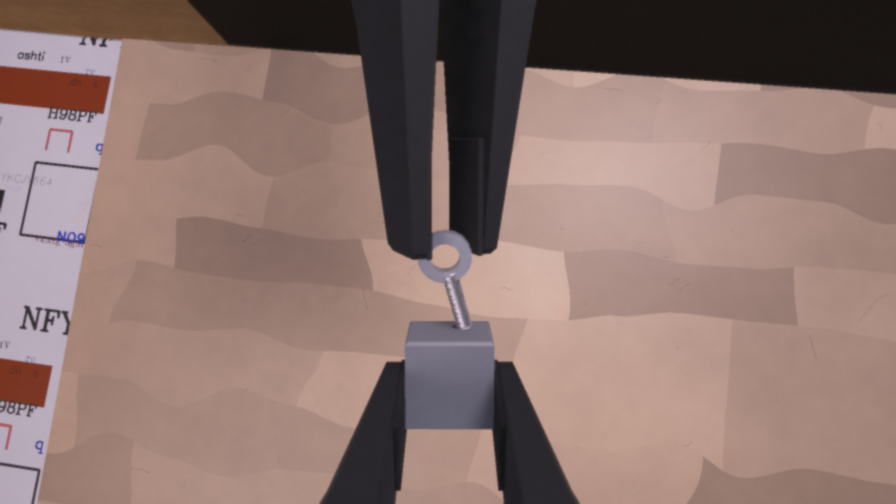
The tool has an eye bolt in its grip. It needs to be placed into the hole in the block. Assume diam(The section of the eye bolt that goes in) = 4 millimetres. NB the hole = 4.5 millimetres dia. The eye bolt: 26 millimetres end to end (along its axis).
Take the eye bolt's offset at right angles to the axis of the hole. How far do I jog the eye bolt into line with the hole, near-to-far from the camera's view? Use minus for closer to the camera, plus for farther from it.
+2 mm
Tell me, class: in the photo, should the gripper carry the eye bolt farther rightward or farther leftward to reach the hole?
It should carry it farther leftward.
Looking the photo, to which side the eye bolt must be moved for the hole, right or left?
Left
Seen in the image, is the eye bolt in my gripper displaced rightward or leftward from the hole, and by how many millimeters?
Rightward, 1 mm
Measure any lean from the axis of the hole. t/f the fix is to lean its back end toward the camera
false
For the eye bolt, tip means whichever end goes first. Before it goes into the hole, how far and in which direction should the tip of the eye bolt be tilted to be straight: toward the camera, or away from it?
13° toward the camera
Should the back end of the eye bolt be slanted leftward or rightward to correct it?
It should be slanted rightward.
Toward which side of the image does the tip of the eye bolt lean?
Right
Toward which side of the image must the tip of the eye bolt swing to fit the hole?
Left
